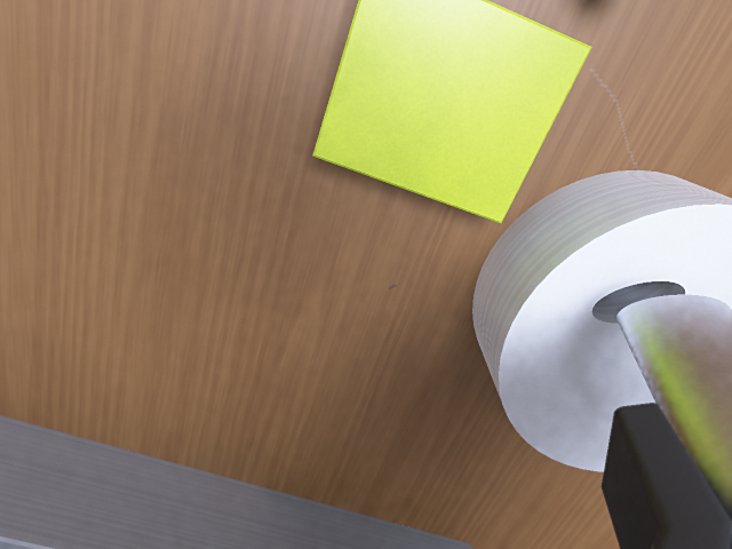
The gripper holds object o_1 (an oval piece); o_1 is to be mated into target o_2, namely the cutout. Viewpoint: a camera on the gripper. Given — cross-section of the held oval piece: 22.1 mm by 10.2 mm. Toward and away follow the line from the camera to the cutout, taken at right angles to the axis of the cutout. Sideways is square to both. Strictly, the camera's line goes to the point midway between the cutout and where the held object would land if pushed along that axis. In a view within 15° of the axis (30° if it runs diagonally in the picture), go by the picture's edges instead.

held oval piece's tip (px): (671, 314)
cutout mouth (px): (638, 302)
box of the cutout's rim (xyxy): [592, 281, 684, 323]
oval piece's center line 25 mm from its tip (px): (724, 393)
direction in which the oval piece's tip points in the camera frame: [0.21, -0.47, 0.86]
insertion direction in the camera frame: [-0.01, -0.45, 0.90]
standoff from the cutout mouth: 13.3 mm
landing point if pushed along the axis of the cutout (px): (638, 286)

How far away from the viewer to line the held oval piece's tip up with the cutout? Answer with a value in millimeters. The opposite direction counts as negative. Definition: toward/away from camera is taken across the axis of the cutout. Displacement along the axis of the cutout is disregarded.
3.6

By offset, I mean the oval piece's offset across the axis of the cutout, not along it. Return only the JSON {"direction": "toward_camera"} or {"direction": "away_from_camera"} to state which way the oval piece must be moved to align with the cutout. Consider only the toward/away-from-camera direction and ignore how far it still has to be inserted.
{"direction": "away_from_camera"}

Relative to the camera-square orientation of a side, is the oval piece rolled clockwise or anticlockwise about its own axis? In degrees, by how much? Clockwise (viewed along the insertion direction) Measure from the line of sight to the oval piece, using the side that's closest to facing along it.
clockwise, 28.9 deg

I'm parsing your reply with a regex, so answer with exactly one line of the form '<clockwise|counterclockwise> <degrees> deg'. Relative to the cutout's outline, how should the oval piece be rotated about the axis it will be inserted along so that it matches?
counterclockwise 1.8 deg

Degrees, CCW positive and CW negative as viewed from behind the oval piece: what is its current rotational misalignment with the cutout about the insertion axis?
-1.8°

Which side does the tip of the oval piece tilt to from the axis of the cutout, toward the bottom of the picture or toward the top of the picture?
up

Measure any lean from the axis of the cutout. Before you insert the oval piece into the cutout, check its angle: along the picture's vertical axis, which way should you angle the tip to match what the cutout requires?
Down

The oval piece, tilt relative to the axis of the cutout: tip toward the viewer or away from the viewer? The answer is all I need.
away

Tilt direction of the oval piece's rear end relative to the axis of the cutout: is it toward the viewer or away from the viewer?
toward
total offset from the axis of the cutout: 4.6 mm
